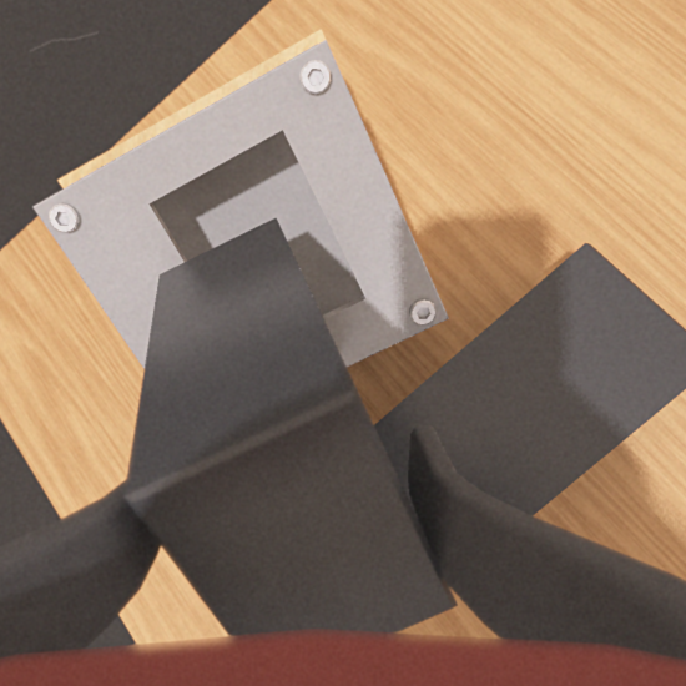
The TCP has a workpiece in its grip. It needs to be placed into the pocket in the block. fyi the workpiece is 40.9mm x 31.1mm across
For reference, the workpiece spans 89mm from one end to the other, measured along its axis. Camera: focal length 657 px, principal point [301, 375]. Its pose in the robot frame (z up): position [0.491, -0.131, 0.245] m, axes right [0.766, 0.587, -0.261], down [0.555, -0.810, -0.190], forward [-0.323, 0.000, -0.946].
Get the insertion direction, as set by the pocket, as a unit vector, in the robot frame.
[-0.56, 0.32, -0.76]

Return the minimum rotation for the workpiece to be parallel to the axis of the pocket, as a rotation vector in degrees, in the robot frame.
[1, -5, -3]

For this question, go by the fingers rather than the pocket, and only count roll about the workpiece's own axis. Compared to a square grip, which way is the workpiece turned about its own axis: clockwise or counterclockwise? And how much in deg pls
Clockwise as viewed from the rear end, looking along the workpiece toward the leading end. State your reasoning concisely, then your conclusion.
Across its leading end, its midline runs from [203, 340] to [307, 291]
Square in the fingers, that would run from [196, 319] to [312, 313]
So it's rolled about 24° counterclockwise
=> 24 degrees counterclockwise

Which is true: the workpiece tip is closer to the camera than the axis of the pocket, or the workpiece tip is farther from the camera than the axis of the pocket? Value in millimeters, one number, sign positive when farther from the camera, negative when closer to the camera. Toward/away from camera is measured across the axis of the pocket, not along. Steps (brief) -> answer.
Leading end at [254, 316], pocket at [261, 253]
Gap along the axis ≈ 2.5 mm
Pushed straight in, it lands at [255, 312]
Its miss has a component of 60.0 px farther from the camera
Scale that way ≈ 3.82 px/mm
Offset = 60.0 / 3.82 = 15.7 mm
=> +15.7

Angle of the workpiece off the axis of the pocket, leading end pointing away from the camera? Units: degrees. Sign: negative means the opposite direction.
-1

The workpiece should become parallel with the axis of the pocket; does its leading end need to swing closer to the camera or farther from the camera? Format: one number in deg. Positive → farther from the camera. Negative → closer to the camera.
+1

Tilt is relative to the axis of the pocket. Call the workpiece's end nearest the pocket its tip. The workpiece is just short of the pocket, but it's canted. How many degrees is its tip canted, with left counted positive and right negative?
+6°

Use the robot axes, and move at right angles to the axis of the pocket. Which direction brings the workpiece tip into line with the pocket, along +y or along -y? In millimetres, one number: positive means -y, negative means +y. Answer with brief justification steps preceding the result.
Move right ≈ 0.8 mm, along [0.77, 0.54, -0.34]
Move farther from the camera ≈ -15.7 mm, along [0.30, -0.78, -0.55]
y: 0.8 × 0.54 + -15.7 × -0.78 = 12.7 mm
=> -12.7

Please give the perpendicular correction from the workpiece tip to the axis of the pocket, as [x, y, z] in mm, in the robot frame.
[-4.1, 12.7, 8.3]

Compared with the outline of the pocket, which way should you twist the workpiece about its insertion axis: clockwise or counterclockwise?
Twist it counterclockwise.

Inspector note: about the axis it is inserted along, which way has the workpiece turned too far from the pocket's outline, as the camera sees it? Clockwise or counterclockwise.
clockwise
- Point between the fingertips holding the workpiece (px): [292, 458]
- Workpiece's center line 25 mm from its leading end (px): [263, 357]
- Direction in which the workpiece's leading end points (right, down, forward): [-0.14, -0.44, 0.88]
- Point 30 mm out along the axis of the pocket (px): [259, 290]
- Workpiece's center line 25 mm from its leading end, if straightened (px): [252, 355]
